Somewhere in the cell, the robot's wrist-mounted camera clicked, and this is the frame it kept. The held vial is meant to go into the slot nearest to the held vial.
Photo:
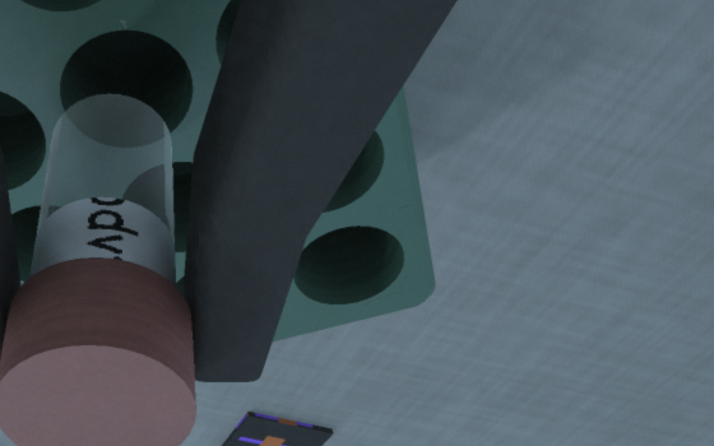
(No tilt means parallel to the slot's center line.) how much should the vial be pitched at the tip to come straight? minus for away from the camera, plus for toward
+2°

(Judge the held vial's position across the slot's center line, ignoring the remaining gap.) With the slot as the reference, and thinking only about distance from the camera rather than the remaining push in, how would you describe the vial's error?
Further from the camera than the target

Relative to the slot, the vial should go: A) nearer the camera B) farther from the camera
A

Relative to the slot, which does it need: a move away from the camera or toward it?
toward

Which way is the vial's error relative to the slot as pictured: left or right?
Left

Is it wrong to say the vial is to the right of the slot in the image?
Yes
